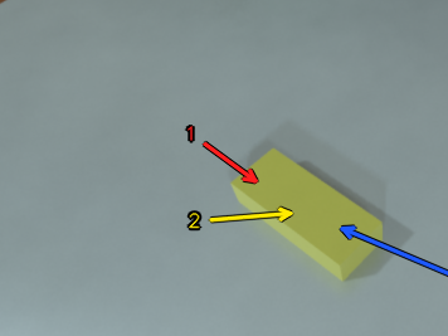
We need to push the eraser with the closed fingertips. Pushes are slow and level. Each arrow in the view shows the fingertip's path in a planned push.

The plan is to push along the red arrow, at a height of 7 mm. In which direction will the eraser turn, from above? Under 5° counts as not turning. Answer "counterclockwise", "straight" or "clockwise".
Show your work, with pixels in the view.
The push goes from (205, 144) to (255, 180).
In the view, it goes mostly right.
The center of mass is at (306, 211).
The push's line passes through the center of mass.
Pushing right, through the center of mass, slides it with almost no turn.
Answer: straight
